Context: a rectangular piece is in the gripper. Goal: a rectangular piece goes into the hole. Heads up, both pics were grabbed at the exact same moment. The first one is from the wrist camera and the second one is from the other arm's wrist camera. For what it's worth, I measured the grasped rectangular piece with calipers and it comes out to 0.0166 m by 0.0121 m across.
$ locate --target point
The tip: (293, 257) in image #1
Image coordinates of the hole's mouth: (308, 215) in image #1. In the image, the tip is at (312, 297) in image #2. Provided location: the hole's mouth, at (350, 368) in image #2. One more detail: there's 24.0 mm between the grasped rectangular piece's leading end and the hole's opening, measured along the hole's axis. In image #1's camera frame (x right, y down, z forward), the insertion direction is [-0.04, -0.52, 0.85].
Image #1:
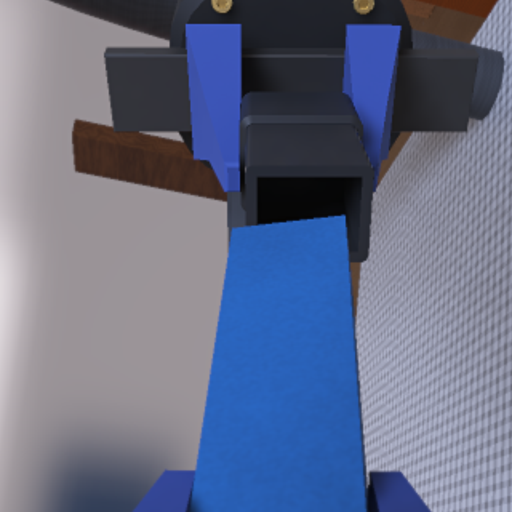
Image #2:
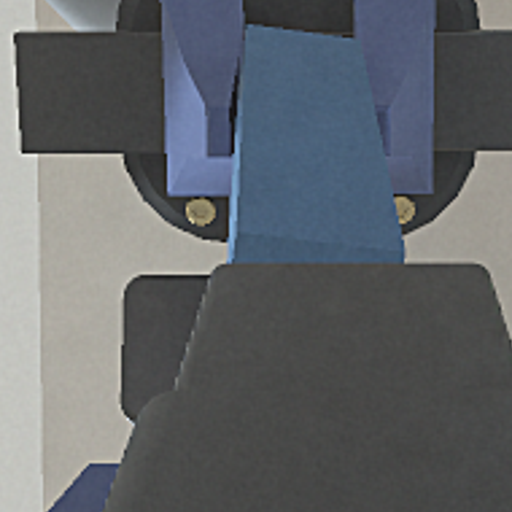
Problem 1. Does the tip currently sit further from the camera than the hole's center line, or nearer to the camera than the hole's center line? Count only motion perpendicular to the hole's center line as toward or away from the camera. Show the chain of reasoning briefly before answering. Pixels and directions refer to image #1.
Tip at (293, 257), hole at (308, 215)
Gap along the axis ≈ 24.0 mm
Pushed straight in, it lands at (288, 204)
Its miss has a component of 14.4 px nearer to the camera
Scale that way ≈ 5.47 px/mm
Offset = 14.4 / 5.47 = 2.6 mm
Answer: nearer
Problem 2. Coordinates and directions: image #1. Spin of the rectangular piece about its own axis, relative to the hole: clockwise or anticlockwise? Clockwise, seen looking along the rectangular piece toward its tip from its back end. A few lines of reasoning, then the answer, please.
Across its tip, its midline runs from (239, 263) to (348, 251)
Matched to the hole, that would run from (238, 256) to (349, 258)
So it's rolled about 9° anticlockwise
Answer: anticlockwise
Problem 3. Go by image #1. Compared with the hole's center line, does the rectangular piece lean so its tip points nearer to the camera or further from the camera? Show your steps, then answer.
If it were straight, the rectangular piece would be seen about 23° from end-on
It's seen about 31° from end-on
Its back end leans 31 - 23 = 8° further from the camera, so its tip points nearer to the camera
Answer: nearer
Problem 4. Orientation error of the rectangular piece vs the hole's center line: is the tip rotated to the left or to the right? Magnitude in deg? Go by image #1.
right, 4°
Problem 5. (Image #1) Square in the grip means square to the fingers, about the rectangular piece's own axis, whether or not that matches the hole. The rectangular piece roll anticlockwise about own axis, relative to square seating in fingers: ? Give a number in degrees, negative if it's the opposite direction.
8
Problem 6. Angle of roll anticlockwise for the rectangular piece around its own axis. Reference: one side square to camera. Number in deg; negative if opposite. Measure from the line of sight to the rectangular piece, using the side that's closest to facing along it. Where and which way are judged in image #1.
9
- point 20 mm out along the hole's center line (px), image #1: (316, 260)
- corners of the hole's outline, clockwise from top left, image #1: (256, 177), (362, 176), (358, 252), (257, 252)
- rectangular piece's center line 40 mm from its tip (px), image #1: (288, 443)
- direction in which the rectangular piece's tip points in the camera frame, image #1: [0.02, -0.64, 0.77]
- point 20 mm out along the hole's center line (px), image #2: (350, 290)
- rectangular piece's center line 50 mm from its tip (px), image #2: (301, 125)
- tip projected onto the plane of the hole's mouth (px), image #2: (305, 392)
